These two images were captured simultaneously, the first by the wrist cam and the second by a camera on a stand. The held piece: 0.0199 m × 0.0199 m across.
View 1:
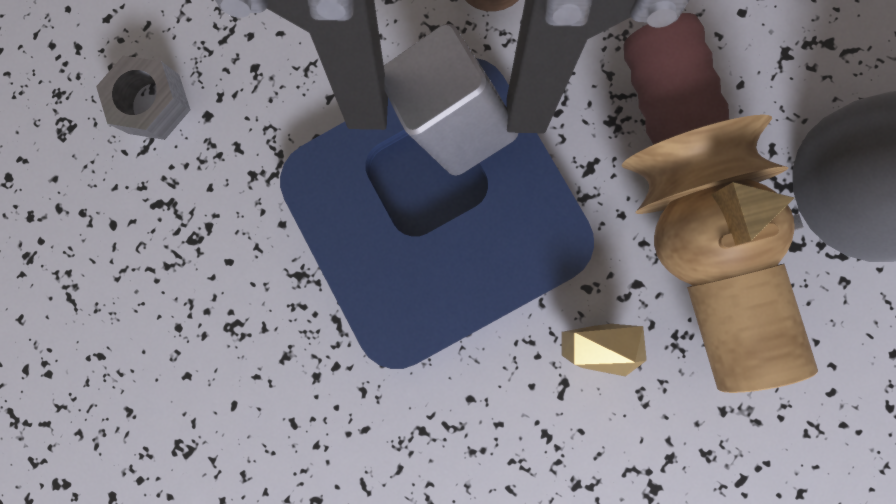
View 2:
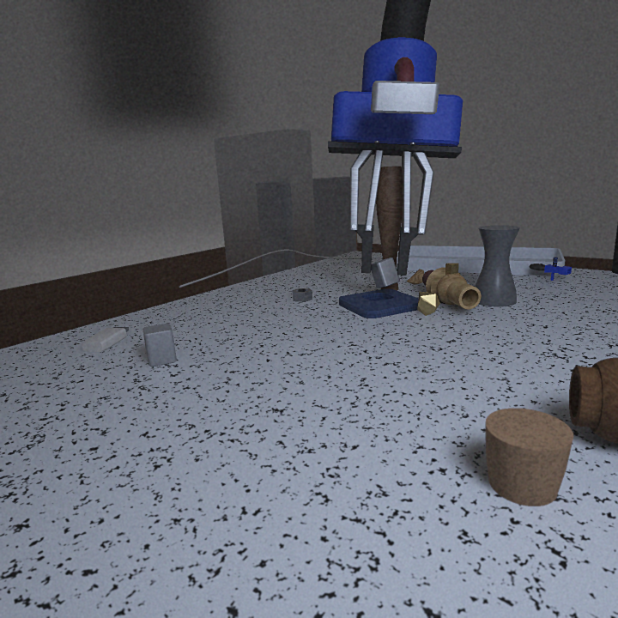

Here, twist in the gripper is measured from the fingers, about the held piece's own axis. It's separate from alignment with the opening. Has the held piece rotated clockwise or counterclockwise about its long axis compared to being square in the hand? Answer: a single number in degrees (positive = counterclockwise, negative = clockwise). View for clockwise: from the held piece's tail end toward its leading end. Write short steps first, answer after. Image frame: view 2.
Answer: Across its leading end, its midline runs from (381, 287) to (395, 281)
Square in the fingers, that would run from (379, 287) to (397, 281)
So it's rolled about 27° counterclockwise
Final answer: 27
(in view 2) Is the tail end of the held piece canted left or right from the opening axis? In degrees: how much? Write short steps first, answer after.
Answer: Leading end at (388, 284)
20 mm back along its center line: (382, 266)
If it were straight, that would be at (388, 265)
The difference has a component of 6.0 px left
At about 0.99 px/mm, that's 6.0 / 0.99 = 6.1 mm
Its tail end leans asin(6.1 / 20) = 18° that way, so its leading end points right
Final answer: Left, 18 deg
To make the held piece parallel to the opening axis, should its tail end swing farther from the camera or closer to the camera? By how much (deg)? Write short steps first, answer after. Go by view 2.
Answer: If it were straight, the held piece would be seen about 76° from end-on
It's seen about 84° from end-on
Its tail end leans 84 - 76 = 8° farther from the camera, so its leading end points closer to the camera
Final answer: Closer, 8 deg
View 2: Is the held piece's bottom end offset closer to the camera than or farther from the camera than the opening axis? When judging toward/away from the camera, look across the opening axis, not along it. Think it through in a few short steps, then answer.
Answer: View 2: leading end at (388, 284), opening at (377, 296)
View 1: leading end at (470, 127), opening at (426, 175)
Let g be the gap along the axis, d the offset away from view 2's camera, and s the offset to the right in view 2
s ≈ 11.4 mm
In view 2 it looks 12.2 mm out along the axis: 0.97 g + 0.26 d = 12.2
In view 1 it looks 5.0 mm out along the axis: 0.24 g + 0.82 d - 0.52 s = 5.0
Solving: g = 9.8 mm, d = 10.5 mm
Final answer: Farther
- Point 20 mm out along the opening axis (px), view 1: (416, 156)
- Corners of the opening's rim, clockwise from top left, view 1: (356, 156), (446, 105), (497, 194), (405, 245)
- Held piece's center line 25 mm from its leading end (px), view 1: (430, 78)
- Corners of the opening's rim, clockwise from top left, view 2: (358, 295), (381, 292), (396, 297), (373, 301)
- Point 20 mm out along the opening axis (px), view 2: (377, 277)
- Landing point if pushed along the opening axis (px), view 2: (388, 294)
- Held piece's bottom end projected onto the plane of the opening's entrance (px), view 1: (472, 138)
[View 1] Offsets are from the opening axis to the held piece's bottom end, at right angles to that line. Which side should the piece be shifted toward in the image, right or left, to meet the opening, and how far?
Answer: Left, 12.1 mm
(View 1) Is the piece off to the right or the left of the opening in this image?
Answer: The right
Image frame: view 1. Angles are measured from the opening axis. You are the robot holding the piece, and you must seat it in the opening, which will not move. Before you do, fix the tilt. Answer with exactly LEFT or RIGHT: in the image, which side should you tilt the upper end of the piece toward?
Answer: RIGHT
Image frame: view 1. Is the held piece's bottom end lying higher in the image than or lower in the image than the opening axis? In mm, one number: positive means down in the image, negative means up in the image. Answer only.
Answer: -9.4
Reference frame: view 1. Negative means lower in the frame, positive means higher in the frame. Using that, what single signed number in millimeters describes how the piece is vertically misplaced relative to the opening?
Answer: +9.4 mm
